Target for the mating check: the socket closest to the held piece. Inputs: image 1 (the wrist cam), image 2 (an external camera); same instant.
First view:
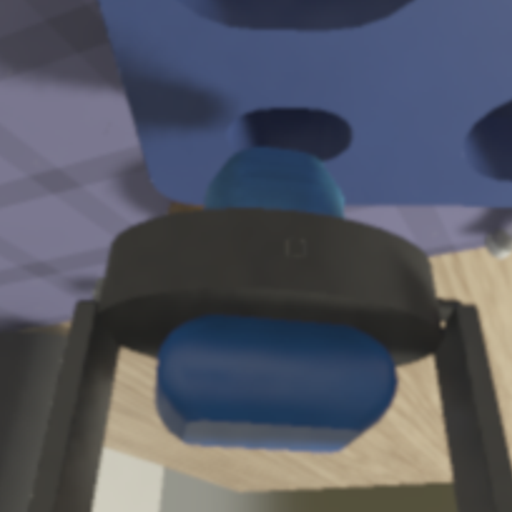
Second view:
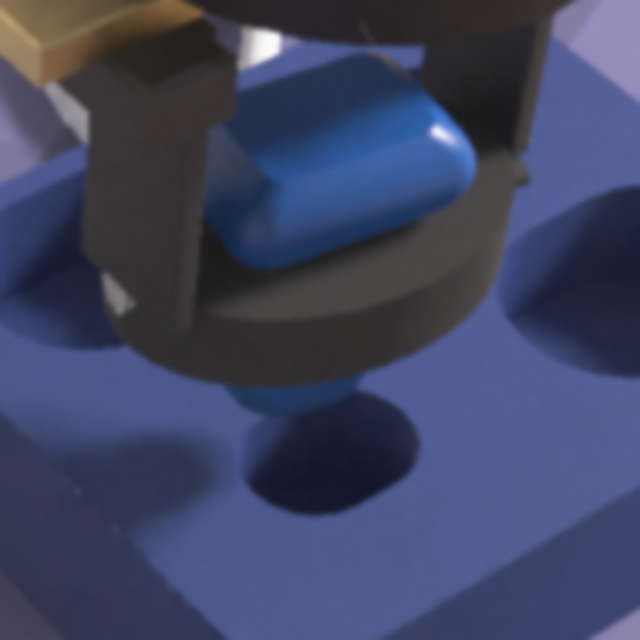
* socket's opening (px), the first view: (289, 137)
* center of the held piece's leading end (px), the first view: (275, 170)
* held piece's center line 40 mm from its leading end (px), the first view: (270, 381)
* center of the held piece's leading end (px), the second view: (292, 373)
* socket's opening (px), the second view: (328, 451)
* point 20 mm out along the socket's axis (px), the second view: (343, 353)
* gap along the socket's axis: 12.8 mm
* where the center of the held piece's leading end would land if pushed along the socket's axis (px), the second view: (284, 434)
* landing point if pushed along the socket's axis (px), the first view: (275, 120)

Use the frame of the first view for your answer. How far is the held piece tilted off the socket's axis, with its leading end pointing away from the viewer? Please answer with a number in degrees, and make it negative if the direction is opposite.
-0.1

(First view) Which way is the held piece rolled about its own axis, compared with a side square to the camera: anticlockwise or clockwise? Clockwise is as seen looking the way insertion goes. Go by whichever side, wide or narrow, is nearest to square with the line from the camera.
clockwise

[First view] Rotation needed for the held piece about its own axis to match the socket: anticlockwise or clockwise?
anticlockwise

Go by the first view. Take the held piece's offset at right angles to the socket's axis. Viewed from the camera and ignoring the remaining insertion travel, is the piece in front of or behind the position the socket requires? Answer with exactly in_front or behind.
in_front

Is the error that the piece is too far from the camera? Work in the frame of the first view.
No

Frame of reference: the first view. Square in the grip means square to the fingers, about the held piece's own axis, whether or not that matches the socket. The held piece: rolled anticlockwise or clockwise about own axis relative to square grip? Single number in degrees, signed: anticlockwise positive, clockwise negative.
-9.7
